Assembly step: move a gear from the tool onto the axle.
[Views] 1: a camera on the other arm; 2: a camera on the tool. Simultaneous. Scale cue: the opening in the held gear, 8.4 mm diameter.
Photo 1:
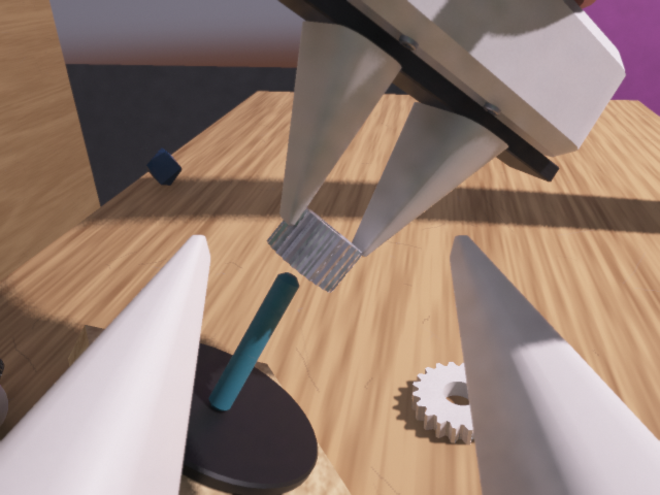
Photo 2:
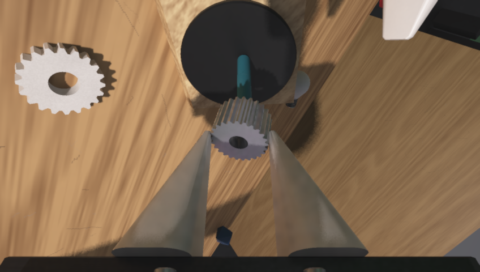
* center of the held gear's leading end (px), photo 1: (299, 266)
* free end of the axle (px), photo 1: (291, 275)
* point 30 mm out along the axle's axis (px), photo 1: (339, 191)
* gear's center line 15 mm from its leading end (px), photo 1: (330, 228)
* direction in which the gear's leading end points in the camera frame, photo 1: [-0.63, 0.77, 0.06]
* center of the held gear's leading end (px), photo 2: (244, 118)
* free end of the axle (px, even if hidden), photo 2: (244, 114)
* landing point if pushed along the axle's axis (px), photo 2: (244, 112)
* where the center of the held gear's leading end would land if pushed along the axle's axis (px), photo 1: (293, 277)
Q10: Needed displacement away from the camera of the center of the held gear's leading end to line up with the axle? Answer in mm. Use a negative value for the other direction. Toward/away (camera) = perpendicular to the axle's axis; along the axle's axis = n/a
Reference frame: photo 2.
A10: +1
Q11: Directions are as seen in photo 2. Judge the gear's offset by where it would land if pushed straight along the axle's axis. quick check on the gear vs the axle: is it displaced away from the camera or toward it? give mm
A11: toward the camera, 1 mm
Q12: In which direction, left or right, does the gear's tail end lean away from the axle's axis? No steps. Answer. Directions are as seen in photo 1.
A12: right
